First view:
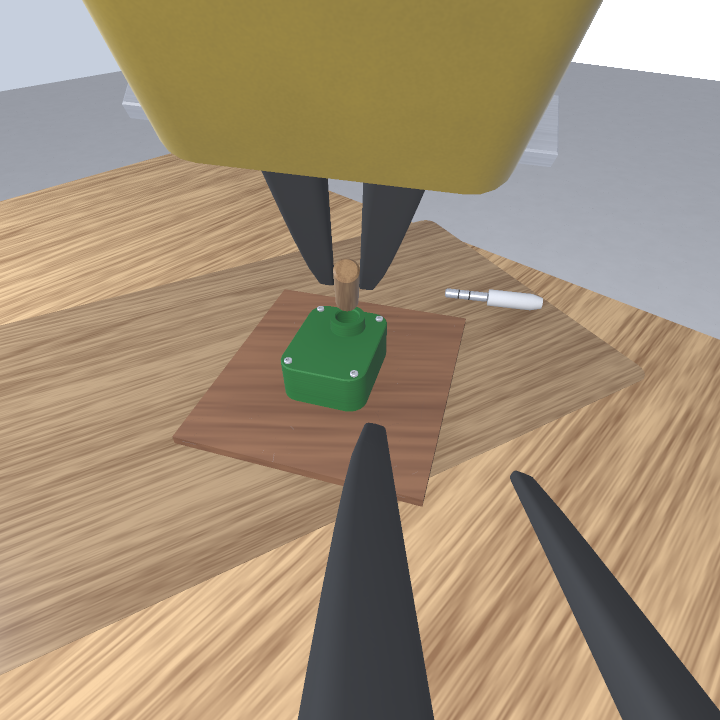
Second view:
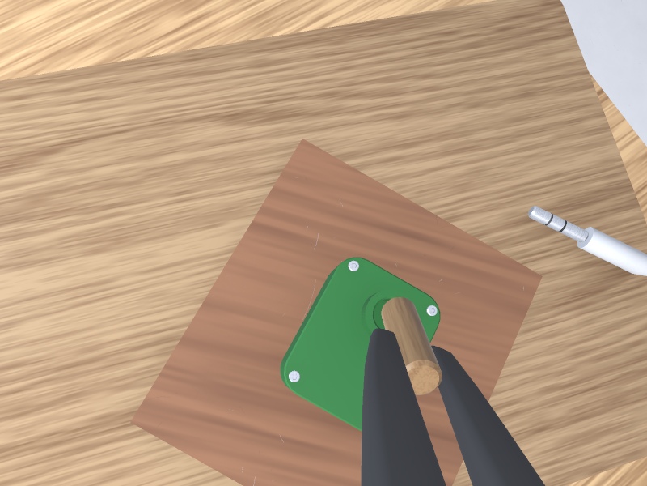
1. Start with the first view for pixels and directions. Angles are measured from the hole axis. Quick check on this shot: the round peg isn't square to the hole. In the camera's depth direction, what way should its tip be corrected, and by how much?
Toward the camera, 34.5°
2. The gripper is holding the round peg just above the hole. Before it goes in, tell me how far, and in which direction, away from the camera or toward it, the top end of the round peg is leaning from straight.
34.5 degrees, toward the camera
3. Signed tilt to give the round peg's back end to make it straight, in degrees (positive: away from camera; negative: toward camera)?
+34.5°
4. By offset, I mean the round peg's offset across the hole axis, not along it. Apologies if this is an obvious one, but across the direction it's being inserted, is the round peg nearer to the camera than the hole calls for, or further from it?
further
